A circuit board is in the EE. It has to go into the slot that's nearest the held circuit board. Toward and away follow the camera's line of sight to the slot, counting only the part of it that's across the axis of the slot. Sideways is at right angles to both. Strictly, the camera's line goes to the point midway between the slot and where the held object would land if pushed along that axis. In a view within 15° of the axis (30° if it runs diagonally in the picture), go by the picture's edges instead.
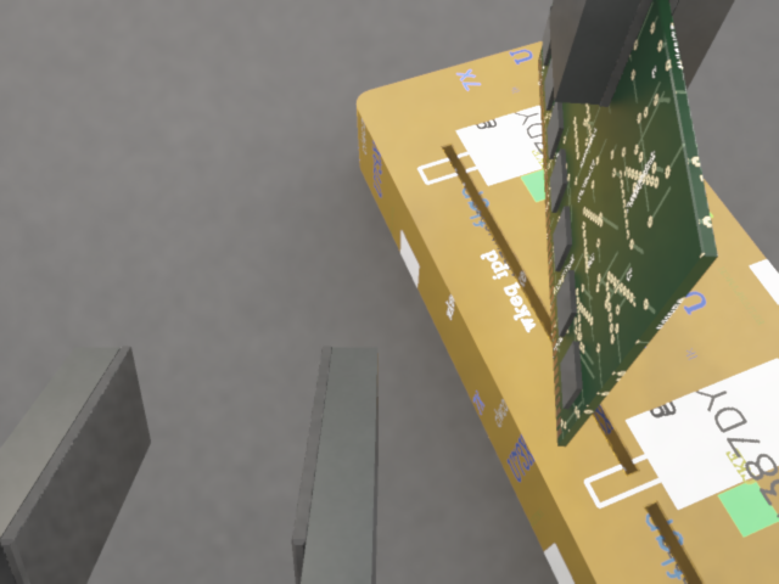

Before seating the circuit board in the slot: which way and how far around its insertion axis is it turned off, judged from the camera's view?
clockwise 25°
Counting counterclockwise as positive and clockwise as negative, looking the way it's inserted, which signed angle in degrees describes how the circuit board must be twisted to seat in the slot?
25°
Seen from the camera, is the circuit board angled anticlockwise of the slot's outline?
No
